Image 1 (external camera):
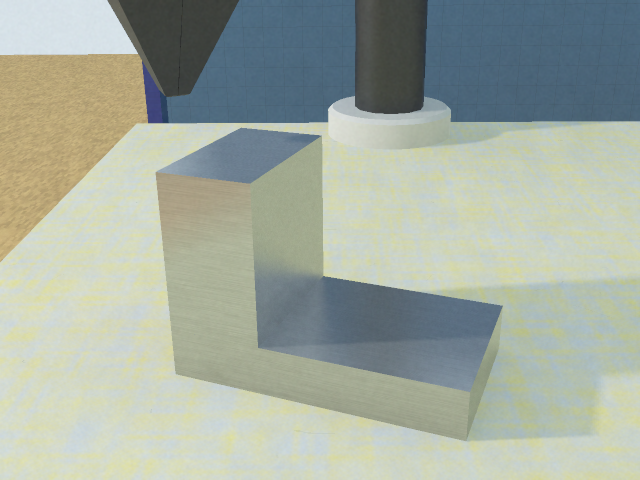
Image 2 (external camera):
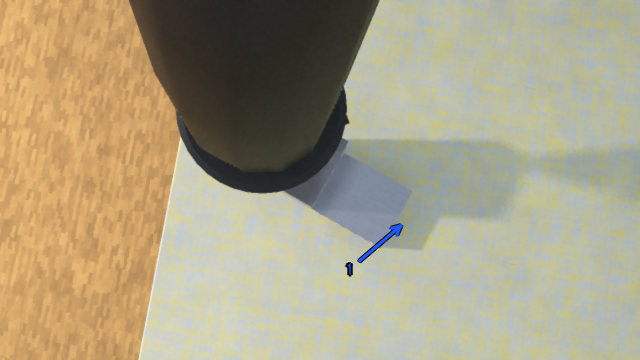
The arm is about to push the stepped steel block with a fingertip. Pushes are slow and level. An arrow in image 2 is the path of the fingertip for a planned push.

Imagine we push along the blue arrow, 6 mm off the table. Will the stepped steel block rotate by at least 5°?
Yes.
